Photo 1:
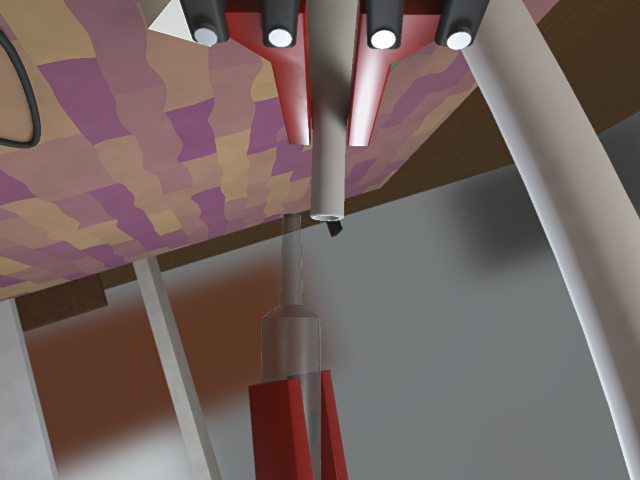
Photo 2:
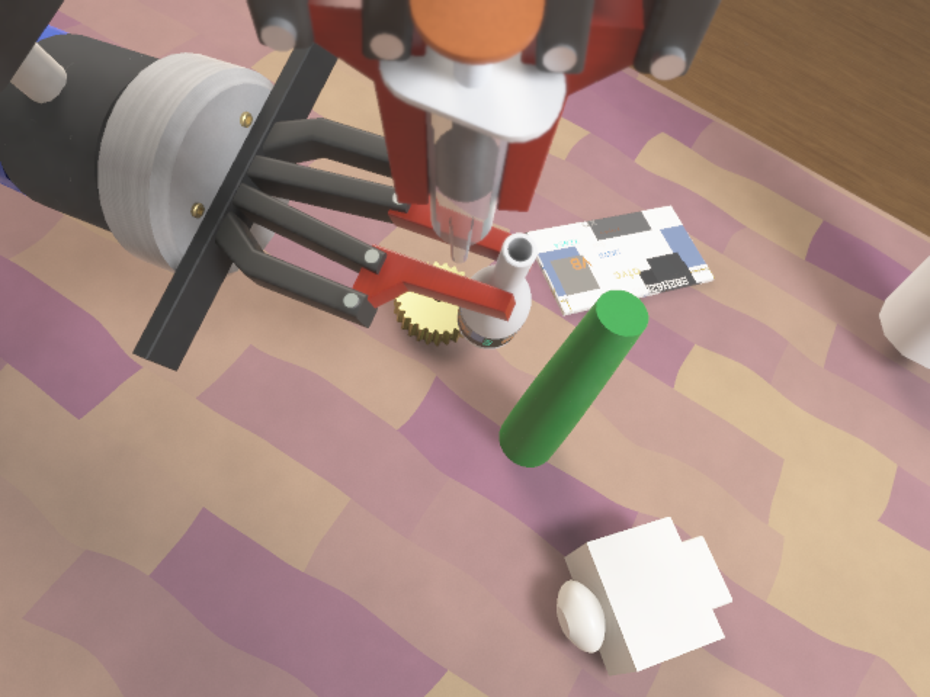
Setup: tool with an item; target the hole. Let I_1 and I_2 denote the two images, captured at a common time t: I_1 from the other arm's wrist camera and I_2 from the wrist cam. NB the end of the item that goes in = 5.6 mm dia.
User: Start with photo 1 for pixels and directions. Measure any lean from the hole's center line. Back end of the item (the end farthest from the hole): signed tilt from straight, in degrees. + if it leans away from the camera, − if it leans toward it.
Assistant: -2.6°

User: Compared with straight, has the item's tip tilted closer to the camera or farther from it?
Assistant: Farther from the camera.

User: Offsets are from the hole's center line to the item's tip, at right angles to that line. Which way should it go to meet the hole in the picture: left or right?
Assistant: Right

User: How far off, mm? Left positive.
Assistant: 9.2 mm

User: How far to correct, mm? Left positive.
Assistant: -9.2 mm

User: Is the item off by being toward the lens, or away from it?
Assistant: Toward the lens, 13.5 mm.

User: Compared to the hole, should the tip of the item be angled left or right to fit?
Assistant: Right.
